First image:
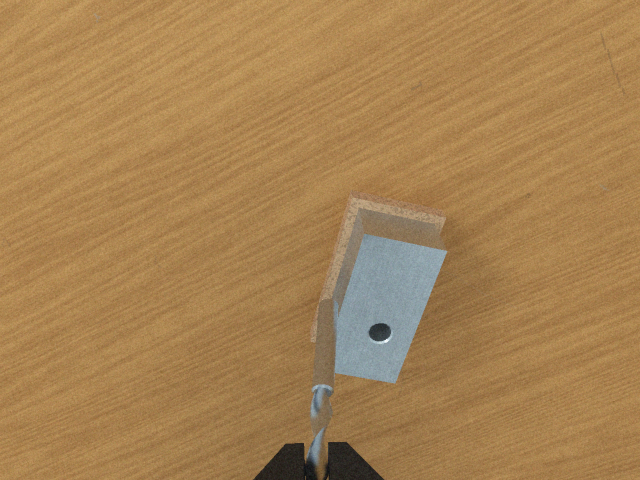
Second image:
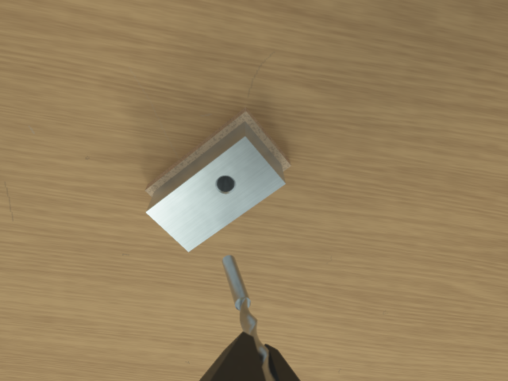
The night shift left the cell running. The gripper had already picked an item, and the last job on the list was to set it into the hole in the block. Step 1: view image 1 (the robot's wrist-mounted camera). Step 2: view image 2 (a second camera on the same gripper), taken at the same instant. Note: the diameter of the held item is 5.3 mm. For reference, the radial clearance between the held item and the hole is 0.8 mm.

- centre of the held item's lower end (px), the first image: [328, 304]
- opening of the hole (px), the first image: [380, 333]
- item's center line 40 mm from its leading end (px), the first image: [319, 436]
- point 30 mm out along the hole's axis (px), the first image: [393, 402]
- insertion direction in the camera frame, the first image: [-0.02, -0.46, 0.89]
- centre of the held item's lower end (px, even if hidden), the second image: [228, 260]
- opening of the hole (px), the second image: [225, 184]
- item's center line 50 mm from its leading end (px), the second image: [258, 351]
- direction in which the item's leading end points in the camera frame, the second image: [-0.22, -0.35, 0.91]
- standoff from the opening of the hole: 13.2 mm
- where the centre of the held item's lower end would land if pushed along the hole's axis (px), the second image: [229, 241]
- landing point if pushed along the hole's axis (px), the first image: [327, 278]
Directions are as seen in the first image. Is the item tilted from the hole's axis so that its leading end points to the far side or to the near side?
near side
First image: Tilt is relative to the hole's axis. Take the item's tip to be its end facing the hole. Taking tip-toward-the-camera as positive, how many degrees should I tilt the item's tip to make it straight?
-11.4 degrees
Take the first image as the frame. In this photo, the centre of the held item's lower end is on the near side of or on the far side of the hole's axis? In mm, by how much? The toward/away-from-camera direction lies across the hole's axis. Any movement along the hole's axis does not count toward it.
near side, 22.2 mm
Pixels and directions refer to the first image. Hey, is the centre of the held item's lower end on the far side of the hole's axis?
no
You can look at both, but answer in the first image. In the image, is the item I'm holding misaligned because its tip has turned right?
Yes
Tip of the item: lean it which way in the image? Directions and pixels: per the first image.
Left
